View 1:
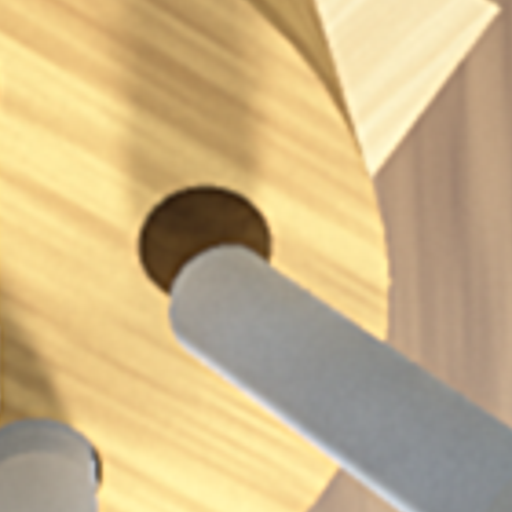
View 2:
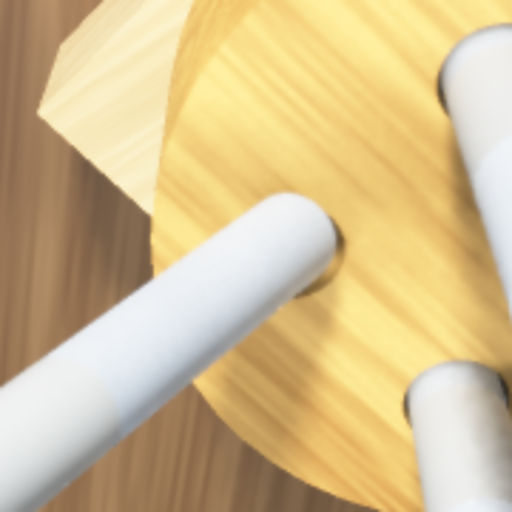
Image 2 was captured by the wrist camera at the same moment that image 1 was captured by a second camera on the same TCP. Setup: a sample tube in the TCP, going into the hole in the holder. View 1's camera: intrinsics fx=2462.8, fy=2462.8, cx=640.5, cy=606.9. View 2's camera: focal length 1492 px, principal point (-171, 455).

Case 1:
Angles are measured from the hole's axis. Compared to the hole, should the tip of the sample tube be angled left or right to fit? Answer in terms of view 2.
Left.
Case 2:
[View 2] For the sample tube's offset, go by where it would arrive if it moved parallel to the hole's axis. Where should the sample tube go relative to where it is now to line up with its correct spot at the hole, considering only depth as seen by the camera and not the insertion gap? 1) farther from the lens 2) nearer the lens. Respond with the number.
1
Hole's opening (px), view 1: (205, 246)
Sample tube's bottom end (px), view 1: (215, 298)
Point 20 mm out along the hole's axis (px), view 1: (221, 340)
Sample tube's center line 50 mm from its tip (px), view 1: (502, 503)
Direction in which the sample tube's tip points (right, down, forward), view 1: [-0.63, -0.45, 0.63]
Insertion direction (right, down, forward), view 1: [-0.22, -0.57, 0.79]
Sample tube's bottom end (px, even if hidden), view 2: (293, 236)
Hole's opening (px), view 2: (291, 252)
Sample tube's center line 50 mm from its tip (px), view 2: (92, 391)
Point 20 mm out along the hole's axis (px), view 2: (294, 320)
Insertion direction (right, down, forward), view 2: [0.23, -0.53, 0.81]
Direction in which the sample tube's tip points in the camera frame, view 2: [0.64, -0.43, 0.63]
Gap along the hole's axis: 4 mm
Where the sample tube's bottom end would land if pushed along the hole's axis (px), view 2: (293, 224)
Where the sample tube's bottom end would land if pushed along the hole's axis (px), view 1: (212, 280)
